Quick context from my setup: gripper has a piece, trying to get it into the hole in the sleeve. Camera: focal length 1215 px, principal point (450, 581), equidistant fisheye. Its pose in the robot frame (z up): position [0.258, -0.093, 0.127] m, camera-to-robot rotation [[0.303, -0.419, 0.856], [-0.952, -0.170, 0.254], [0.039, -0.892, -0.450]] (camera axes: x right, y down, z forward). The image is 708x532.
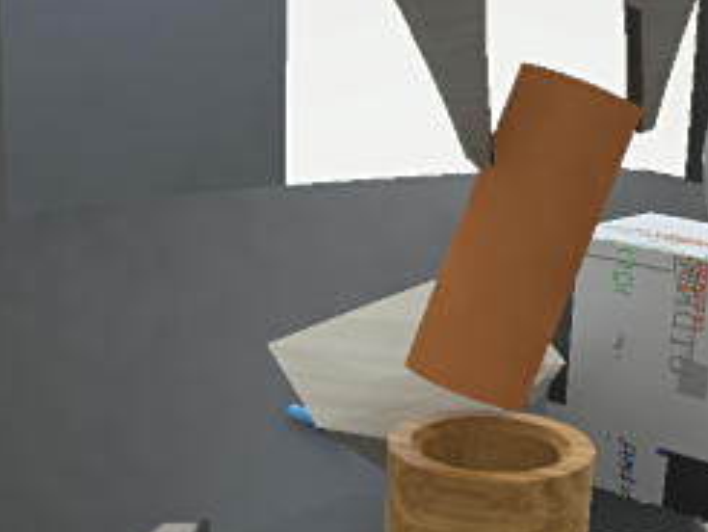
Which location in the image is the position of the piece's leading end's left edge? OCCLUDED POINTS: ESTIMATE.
(404, 363)

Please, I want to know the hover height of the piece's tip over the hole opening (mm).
6.7 mm

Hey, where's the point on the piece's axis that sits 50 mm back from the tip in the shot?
(557, 148)

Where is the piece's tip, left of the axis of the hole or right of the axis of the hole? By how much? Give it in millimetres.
left, 5.8 mm

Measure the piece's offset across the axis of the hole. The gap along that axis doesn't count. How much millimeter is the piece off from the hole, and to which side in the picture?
5.8 mm to the left

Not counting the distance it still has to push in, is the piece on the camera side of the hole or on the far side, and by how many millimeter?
On the far side, 13.4 mm.

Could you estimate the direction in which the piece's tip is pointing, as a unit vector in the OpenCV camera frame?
[-0.36, 0.89, 0.30]

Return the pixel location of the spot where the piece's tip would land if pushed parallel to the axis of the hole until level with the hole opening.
(462, 417)

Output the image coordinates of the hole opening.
(491, 442)

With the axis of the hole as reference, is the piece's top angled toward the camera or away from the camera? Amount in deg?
away, 9°

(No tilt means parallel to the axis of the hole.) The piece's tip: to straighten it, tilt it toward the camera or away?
Away, by 9°.

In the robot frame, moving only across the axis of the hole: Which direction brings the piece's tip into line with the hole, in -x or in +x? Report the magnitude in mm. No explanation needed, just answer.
-x, 11.4 mm

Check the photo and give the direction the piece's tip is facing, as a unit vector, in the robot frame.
[-0.22, 0.26, -0.94]

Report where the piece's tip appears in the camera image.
(464, 385)

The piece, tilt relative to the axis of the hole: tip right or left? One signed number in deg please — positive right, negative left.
-18

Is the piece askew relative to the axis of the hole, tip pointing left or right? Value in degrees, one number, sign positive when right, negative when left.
-18

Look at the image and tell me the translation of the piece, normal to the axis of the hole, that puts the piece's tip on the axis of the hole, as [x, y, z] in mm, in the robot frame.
[-11.4, -9.1, 0.0]

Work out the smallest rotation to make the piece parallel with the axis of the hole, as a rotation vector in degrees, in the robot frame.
[-15, -13, 0]

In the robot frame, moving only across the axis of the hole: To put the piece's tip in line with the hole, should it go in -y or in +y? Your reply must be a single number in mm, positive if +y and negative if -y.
-9.1
